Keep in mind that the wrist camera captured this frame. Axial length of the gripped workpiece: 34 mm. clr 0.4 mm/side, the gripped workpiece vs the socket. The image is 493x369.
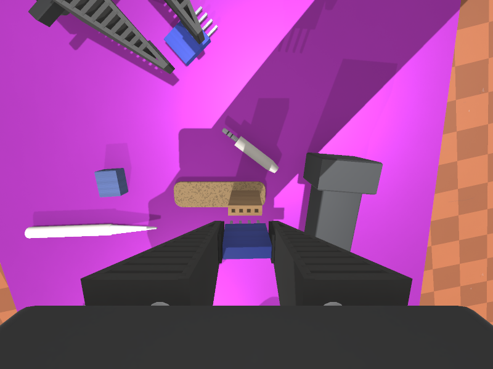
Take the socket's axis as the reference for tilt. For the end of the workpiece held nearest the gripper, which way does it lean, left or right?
right
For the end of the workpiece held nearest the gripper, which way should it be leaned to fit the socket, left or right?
left
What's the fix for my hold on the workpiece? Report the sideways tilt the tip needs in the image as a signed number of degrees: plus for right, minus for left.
2°
